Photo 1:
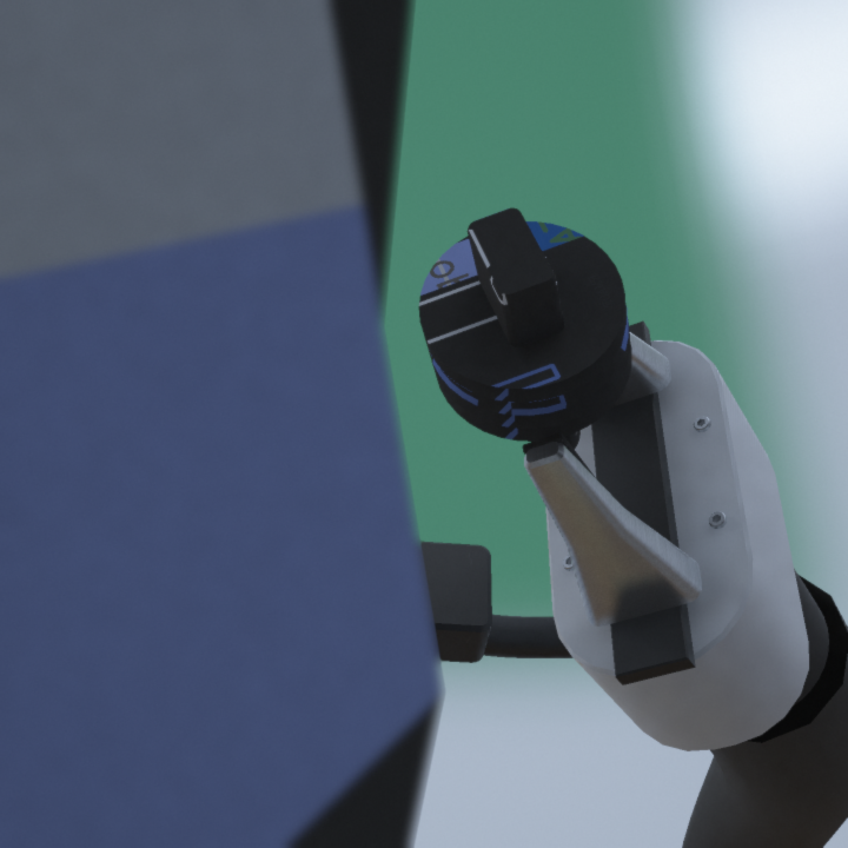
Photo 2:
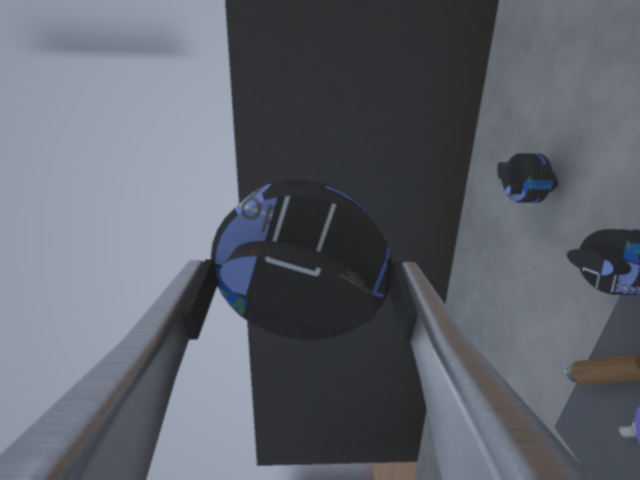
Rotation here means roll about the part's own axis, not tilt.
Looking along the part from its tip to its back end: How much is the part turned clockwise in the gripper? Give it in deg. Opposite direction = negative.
-17
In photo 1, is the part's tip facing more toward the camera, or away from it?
Toward
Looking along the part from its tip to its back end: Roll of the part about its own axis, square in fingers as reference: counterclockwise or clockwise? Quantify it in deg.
Counterclockwise, 17°
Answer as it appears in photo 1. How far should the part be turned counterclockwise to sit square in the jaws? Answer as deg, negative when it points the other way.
-17
